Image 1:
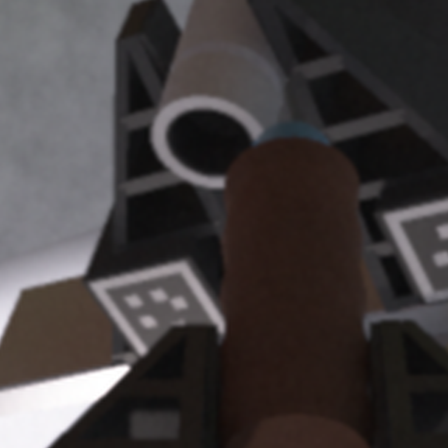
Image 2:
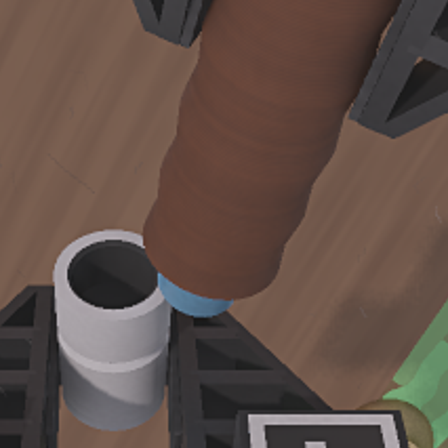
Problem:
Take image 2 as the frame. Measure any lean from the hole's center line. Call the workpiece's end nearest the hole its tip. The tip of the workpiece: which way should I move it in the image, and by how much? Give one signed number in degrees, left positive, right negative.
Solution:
-10°

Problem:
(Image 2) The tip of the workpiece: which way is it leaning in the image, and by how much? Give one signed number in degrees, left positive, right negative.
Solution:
10°

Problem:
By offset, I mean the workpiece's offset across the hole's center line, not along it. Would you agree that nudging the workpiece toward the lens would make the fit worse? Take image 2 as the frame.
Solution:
Yes

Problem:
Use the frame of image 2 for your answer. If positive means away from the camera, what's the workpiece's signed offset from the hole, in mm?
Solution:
-2.5 mm

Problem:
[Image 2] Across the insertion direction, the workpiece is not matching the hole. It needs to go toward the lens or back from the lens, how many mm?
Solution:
Back from the lens, 2.5 mm.

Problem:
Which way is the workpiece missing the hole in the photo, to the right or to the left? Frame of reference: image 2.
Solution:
It's missing it to the right.

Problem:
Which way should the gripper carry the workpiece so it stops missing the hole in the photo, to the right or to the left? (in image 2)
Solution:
It should carry it to the left.
